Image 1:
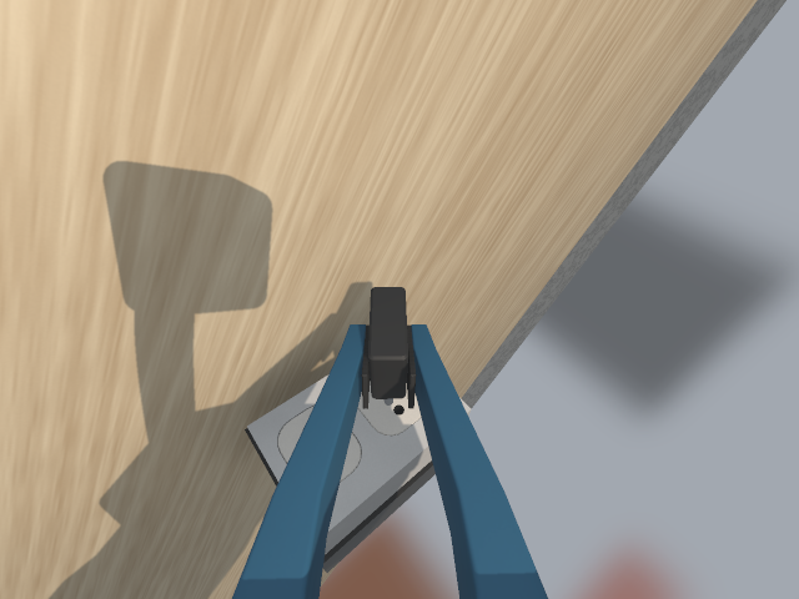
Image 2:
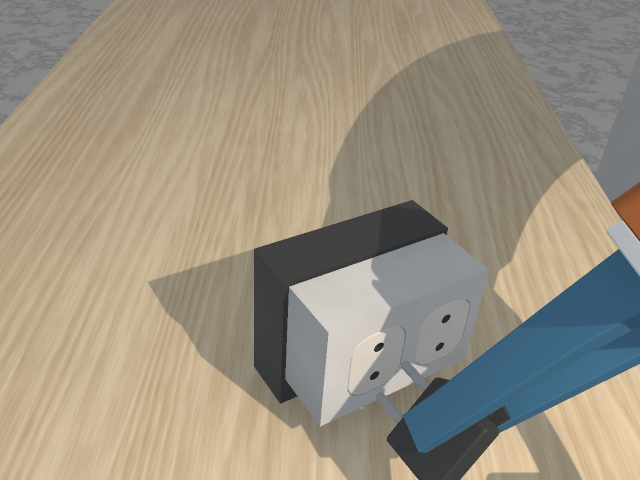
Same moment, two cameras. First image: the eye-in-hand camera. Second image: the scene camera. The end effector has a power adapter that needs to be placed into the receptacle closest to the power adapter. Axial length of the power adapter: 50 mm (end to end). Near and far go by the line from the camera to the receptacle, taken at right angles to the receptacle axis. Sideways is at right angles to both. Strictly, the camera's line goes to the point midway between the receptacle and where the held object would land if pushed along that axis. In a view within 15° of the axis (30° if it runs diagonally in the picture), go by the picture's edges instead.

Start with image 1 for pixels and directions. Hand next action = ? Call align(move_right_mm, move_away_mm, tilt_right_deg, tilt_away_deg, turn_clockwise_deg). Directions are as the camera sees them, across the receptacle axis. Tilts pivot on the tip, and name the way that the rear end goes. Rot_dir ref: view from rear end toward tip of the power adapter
align(-0.4, -0.4, 2, -1, -38)
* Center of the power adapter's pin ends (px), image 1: (388, 383)
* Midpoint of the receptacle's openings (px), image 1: (387, 396)
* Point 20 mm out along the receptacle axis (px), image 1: (388, 376)
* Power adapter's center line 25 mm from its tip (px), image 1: (388, 355)
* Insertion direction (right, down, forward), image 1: [-0.05, 0.67, 0.74]
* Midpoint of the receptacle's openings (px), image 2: (376, 361)
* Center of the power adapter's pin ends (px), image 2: (391, 379)
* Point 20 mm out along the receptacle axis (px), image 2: (402, 390)
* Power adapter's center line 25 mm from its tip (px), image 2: (426, 419)
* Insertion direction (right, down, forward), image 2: [-0.52, -0.53, 0.67]
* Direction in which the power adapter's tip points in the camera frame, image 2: [-0.54, -0.55, 0.64]
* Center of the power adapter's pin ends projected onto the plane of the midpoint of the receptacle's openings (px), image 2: (375, 362)
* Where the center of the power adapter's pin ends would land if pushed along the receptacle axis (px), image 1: (388, 395)
